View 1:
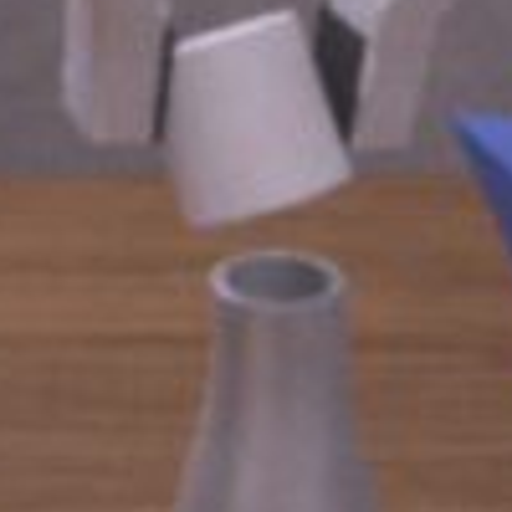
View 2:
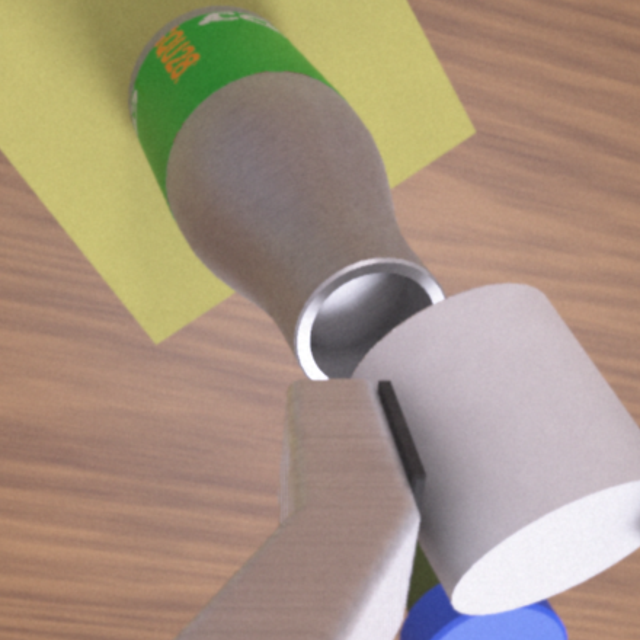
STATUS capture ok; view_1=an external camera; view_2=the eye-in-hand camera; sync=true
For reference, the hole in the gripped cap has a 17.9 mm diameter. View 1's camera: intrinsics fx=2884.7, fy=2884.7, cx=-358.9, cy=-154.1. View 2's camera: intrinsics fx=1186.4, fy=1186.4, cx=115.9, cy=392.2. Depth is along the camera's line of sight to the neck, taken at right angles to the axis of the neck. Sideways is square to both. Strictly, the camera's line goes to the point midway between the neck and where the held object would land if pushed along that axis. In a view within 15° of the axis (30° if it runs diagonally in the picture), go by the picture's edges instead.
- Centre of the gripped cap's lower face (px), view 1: (269, 201)

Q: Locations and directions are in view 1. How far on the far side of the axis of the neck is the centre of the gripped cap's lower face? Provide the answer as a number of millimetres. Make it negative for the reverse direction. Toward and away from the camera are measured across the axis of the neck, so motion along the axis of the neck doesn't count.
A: -4.6

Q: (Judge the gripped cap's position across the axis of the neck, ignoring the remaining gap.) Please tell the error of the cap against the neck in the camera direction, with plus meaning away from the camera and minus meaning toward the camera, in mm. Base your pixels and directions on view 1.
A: -4.6 mm
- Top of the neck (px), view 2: (372, 332)
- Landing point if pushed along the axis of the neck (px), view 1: (269, 293)

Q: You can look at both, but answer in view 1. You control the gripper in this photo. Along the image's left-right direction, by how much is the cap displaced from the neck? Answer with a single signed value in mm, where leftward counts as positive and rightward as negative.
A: +1.0 mm
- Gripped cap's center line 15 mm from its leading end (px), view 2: (526, 486)
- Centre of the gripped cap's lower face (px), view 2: (445, 357)
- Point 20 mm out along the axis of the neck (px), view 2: (442, 436)
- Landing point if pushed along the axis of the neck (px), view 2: (400, 297)
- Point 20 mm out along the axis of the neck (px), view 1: (278, 133)
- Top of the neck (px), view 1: (278, 278)

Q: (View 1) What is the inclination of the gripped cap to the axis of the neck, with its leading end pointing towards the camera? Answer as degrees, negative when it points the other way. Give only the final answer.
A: 17
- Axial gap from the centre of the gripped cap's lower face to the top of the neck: 12.7 mm

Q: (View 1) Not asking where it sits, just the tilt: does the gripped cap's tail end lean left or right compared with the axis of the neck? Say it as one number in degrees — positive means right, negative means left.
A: -19

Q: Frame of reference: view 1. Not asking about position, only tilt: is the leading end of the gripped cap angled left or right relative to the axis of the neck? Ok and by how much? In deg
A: 19° right
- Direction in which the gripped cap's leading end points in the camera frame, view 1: [0.31, 0.95, -0.08]
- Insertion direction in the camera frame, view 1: [0.06, 0.96, 0.28]

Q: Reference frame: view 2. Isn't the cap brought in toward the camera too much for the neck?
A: Yes

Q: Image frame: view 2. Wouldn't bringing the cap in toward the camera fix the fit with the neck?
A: No
